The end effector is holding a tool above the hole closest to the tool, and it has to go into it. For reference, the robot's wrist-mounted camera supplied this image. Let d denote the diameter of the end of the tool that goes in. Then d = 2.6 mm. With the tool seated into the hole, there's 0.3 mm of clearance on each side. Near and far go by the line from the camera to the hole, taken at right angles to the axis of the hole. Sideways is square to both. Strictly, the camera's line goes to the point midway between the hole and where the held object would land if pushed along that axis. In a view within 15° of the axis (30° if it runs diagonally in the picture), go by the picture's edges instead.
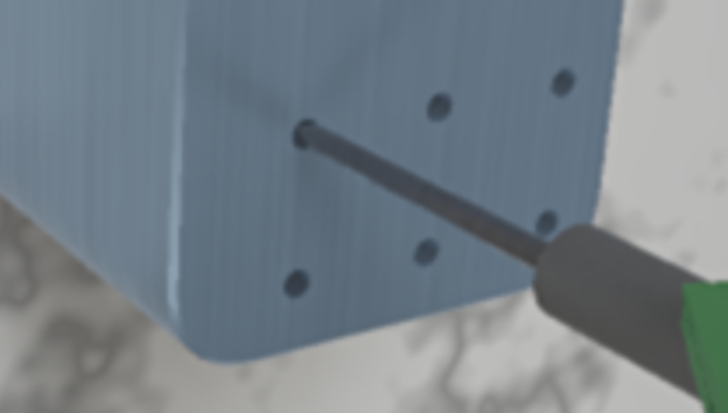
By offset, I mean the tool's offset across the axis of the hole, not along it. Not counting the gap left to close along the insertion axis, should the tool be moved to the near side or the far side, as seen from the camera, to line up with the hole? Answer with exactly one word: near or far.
far
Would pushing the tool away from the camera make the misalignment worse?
No
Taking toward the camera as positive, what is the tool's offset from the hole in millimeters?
1.3 mm
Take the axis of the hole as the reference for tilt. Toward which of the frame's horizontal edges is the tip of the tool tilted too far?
Toward the bottom edge
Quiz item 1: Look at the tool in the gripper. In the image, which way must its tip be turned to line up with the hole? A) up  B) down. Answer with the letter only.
A
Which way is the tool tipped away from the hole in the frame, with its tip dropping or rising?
dropping
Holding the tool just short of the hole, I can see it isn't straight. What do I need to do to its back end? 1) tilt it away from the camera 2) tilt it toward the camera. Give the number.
1
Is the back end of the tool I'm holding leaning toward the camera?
Yes.
